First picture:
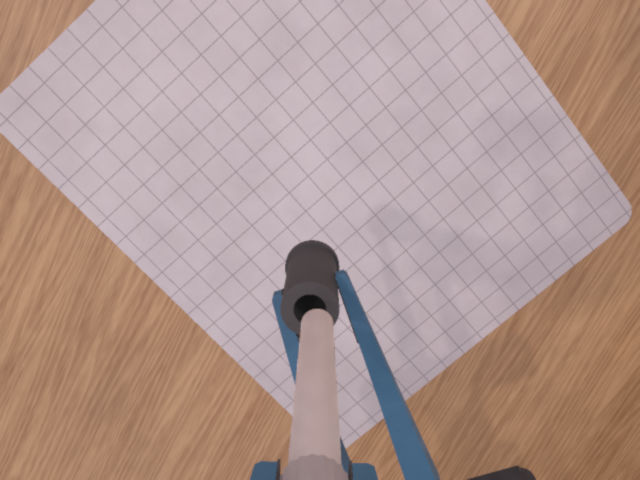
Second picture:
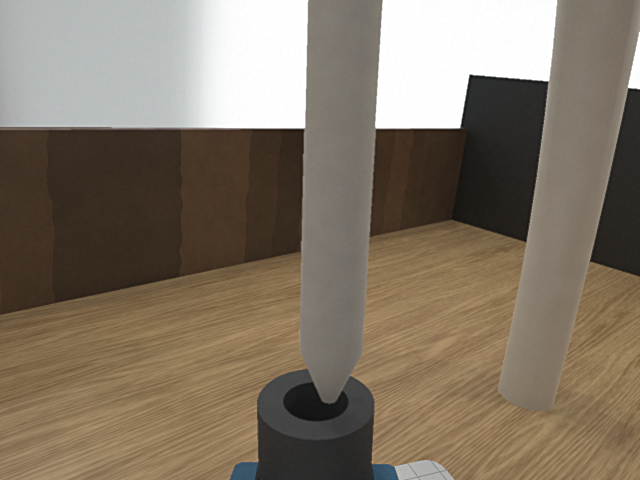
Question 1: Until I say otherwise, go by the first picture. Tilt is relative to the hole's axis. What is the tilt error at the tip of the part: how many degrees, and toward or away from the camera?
3° away from the camera

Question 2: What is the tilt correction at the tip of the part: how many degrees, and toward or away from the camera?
3° toward the camera

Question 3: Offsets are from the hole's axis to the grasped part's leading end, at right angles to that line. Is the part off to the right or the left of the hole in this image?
The right

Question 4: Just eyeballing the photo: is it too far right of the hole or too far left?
It's too far right.

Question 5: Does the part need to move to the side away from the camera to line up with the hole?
No
